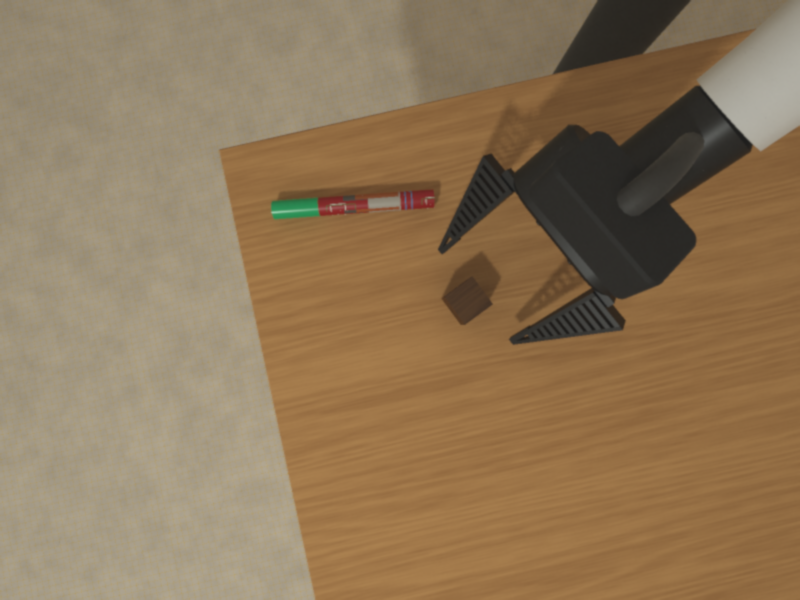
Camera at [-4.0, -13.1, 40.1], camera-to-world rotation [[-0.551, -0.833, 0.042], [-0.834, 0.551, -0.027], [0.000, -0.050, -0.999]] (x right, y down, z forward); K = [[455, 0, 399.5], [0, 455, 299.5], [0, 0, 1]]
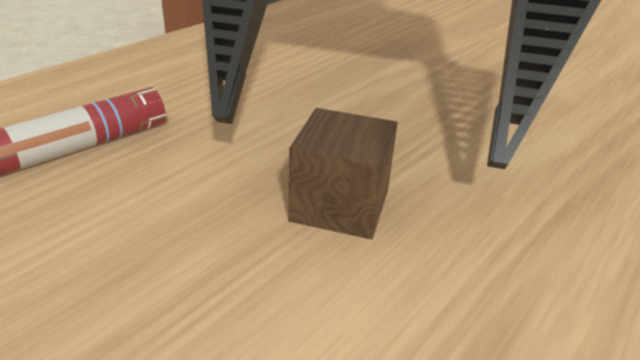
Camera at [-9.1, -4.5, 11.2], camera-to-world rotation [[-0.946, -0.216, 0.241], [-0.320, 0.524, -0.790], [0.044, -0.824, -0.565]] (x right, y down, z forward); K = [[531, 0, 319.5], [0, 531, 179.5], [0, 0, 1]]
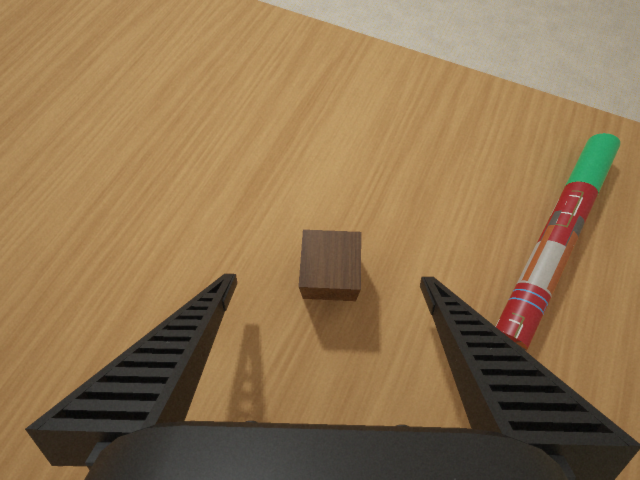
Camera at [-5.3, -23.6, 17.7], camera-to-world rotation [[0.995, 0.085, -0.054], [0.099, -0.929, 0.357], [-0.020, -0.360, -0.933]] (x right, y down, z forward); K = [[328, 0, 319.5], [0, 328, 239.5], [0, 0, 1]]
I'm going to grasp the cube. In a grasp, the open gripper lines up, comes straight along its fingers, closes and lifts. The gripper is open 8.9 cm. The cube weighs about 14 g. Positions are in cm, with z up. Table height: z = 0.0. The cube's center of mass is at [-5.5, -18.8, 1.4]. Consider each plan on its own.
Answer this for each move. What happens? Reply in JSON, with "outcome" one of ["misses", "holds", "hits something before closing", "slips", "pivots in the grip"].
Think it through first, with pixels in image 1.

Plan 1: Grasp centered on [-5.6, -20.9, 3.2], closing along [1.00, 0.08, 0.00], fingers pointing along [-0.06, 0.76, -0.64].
Open fingertips: [457, 244] and [525, 330]
Their height above the table: 3.2 cm
Way in: clear.
Between the pads: nothing. They close 0.7 cm short of it.
Answer: {"outcome": "misses"}

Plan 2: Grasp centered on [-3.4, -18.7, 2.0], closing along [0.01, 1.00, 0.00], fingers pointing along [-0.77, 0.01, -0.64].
Open fingertips: [407, 309] and [496, 252]
Their height above the table: 2.0 cm
Way in: clear.
Between the pads: nothing. They close 0.5 cm short of it.
Answer: {"outcome": "misses"}
